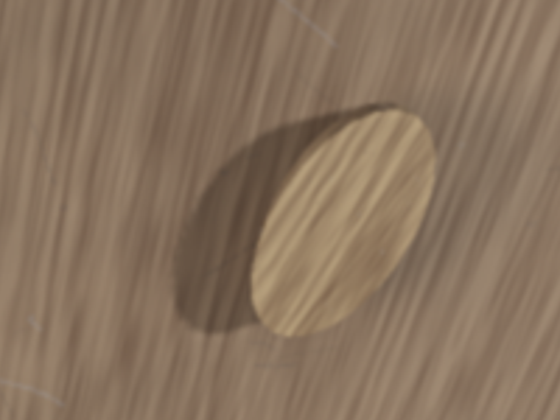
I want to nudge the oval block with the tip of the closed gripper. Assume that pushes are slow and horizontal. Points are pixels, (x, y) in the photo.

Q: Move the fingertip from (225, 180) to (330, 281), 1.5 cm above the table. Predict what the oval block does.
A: It slides, and turns counterclockwise by about 50° (seen from above).
